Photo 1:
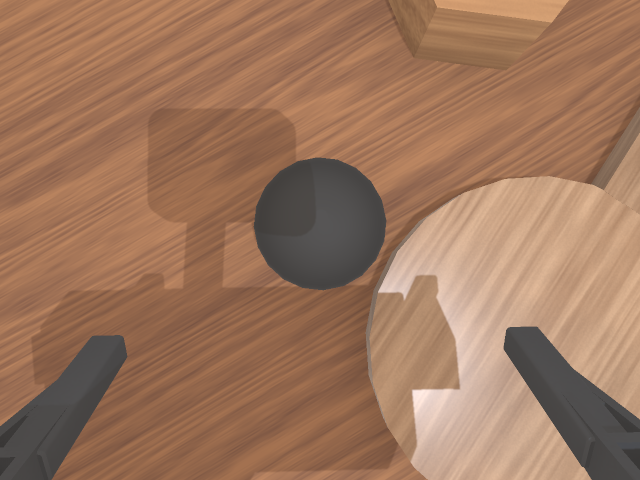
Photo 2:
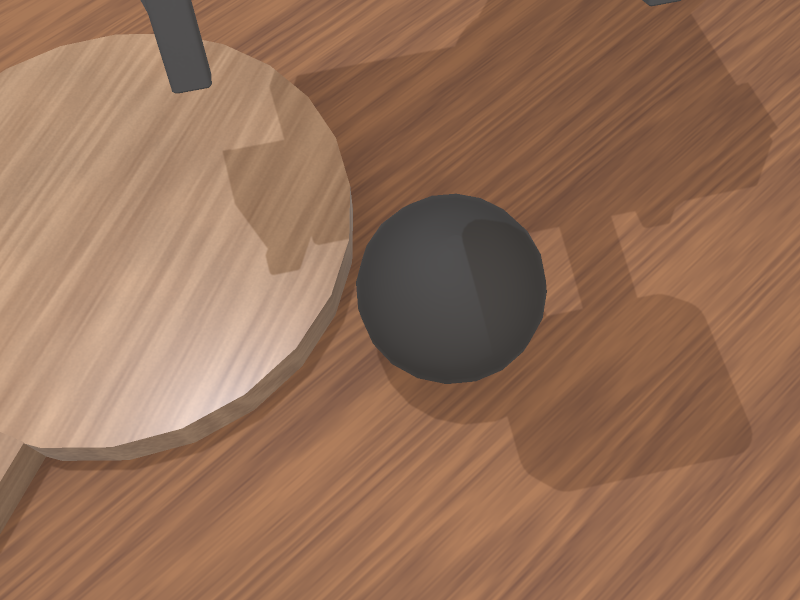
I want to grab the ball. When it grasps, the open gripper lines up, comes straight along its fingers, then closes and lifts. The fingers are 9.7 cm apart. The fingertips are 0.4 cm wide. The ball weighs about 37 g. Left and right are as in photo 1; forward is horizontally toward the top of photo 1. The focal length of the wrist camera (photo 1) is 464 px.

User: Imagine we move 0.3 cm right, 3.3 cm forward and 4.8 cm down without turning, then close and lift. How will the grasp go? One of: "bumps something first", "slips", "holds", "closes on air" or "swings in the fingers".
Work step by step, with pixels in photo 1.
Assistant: Open fingertips: (190, 233) and (456, 228)
Their height above the table: 2.9 cm
Way in: clear.
The fingers overlap it by 1.9 cm from their tips.
Width at the pads: 4.7 cm
Once gripped, the pads press on it about 15° from head-on.
Weight: about 37 g
Center of mass: (320, 223)
The pads can hold that.
Answer: holds
